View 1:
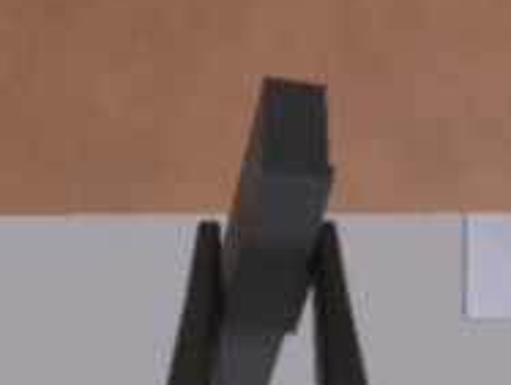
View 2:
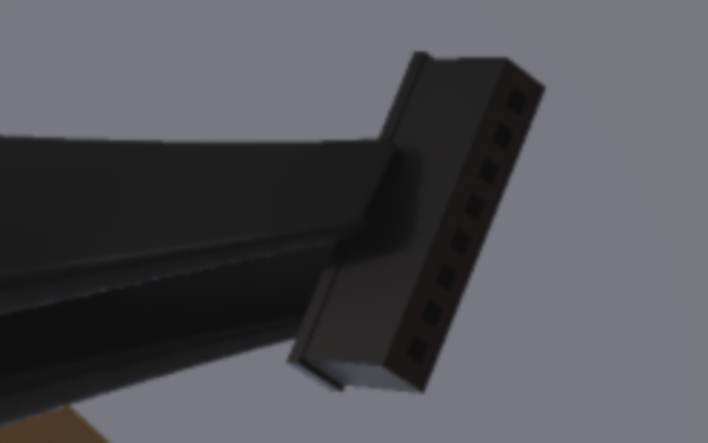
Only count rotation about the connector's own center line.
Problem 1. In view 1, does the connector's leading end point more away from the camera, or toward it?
away

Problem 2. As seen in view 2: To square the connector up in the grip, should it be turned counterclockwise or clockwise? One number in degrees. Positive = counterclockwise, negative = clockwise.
-11
